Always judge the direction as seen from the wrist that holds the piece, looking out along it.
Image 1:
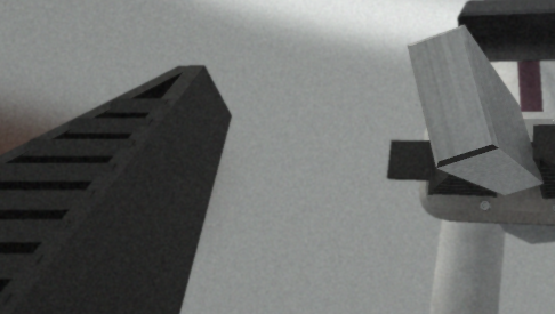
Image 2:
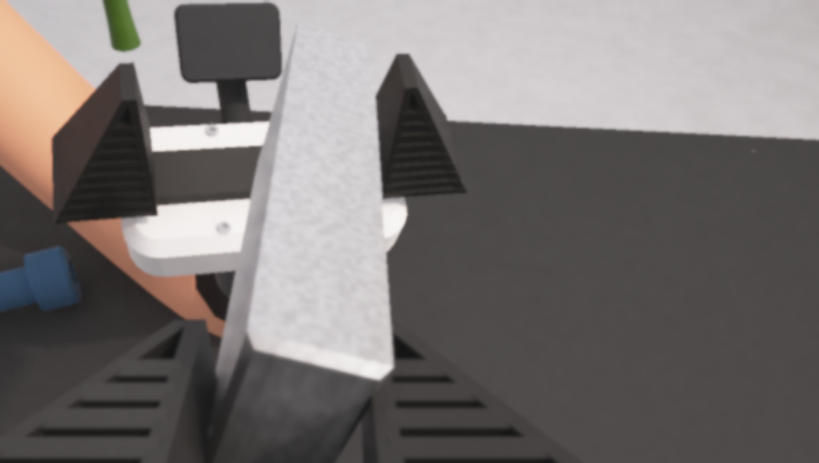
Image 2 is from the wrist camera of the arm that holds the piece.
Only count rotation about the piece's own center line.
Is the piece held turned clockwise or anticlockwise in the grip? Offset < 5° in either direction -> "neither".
Clockwise
